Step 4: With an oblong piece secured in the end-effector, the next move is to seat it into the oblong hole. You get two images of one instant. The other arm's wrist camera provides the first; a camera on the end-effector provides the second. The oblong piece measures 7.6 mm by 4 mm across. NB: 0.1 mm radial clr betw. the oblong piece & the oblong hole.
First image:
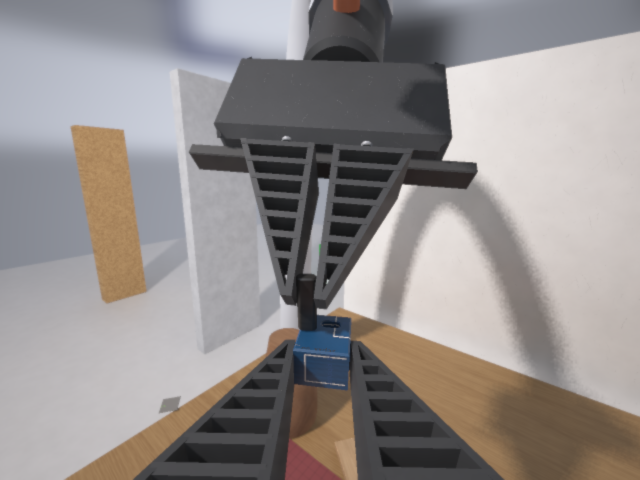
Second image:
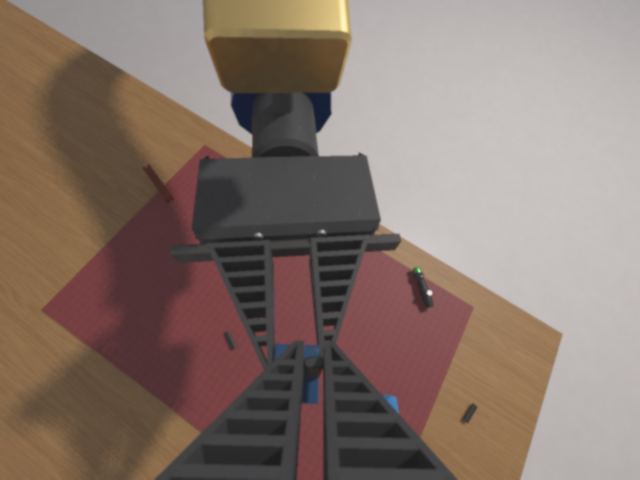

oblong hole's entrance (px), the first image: (331, 324)
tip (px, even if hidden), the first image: (307, 327)
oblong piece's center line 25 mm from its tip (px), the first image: (306, 276)
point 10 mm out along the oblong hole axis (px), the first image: (331, 302)
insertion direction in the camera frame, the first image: [-0.01, 0.95, 0.32]
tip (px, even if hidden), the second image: (311, 374)
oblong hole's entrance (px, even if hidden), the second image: (290, 386)
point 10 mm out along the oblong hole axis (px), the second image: (290, 387)
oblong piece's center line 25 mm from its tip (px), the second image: (314, 362)
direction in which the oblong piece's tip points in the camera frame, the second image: [-0.06, 0.57, 0.82]
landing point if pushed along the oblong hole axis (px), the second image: (311, 374)
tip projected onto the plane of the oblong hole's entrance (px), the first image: (307, 329)
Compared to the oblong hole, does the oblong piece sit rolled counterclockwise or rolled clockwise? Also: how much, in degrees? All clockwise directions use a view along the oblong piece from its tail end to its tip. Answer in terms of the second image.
counterclockwise, 4 deg
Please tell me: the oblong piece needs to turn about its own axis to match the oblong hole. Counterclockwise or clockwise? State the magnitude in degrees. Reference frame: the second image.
clockwise, 4 deg
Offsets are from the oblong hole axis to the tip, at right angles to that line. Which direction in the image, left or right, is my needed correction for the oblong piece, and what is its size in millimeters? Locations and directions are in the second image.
Left, 9 mm
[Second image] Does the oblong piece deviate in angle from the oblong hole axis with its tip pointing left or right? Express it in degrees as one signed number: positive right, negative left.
0
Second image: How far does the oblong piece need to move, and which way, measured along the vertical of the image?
5 mm toward the bottom
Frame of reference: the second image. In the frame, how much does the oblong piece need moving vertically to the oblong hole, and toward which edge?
5 mm, toward the bottom edge
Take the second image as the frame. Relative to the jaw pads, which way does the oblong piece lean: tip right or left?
left
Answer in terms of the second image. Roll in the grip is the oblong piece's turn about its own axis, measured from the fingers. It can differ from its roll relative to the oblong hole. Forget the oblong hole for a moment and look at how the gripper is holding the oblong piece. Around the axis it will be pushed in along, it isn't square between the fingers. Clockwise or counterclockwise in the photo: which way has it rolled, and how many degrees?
counterclockwise, 5 degrees
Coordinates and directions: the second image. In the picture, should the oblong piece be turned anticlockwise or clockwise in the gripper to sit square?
clockwise
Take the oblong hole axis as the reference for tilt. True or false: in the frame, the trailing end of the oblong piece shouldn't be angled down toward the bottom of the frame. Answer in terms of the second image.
False
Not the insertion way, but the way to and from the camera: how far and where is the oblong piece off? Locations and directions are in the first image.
4 mm too close to the camera
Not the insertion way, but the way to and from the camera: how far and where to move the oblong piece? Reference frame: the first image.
4 mm farther from the camera
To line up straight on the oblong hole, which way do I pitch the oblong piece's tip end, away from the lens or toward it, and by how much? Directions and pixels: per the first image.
Toward the lens, 9°
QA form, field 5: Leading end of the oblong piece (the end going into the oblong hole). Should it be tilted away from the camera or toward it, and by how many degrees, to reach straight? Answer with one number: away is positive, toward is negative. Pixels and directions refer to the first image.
-9°
